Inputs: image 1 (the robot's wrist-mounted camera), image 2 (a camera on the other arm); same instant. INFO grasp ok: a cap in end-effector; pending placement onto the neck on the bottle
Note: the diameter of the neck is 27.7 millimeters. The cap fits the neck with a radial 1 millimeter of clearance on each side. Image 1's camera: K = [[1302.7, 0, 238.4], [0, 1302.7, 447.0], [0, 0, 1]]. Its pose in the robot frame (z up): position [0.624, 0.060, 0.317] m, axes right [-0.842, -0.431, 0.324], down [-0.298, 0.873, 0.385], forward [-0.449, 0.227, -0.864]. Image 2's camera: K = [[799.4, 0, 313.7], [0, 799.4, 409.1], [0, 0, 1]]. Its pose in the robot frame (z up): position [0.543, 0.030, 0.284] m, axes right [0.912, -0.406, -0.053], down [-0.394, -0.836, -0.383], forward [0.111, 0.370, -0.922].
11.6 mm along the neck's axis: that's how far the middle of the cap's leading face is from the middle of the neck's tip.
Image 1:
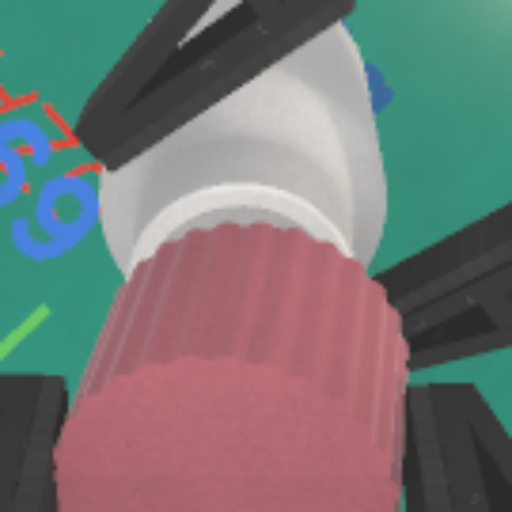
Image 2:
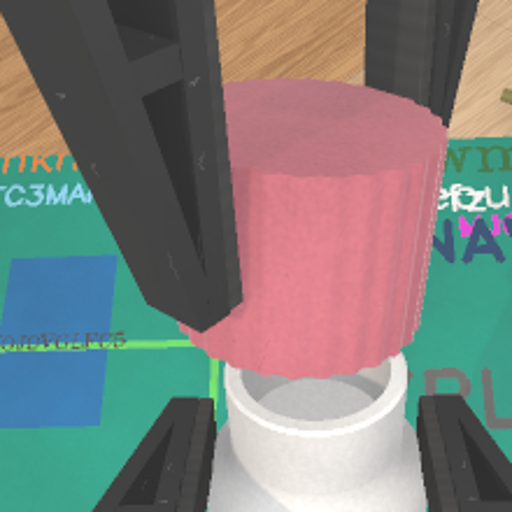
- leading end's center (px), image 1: [255, 357]
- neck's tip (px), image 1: [241, 292]
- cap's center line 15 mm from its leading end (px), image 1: [237, 436]
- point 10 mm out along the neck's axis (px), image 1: [240, 336]
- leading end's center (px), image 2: [297, 306]
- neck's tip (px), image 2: [315, 367]
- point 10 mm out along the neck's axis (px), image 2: [315, 314]
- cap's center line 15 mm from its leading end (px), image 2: [302, 206]
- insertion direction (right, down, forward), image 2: [0.01, 0.71, 0.70]
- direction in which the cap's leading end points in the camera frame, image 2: [-0.05, 0.78, 0.62]
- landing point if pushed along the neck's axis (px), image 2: [299, 368]
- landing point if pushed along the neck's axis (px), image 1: [255, 305]

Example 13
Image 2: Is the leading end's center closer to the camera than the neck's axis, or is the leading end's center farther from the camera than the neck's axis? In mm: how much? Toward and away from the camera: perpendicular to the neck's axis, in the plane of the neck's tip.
0 mm

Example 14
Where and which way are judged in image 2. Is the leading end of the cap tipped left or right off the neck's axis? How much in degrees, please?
4 degrees left

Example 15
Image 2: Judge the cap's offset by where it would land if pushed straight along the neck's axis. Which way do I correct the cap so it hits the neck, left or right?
right

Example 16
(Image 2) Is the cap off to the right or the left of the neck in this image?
The left

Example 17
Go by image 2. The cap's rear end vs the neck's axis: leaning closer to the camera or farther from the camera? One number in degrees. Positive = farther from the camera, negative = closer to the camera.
+6
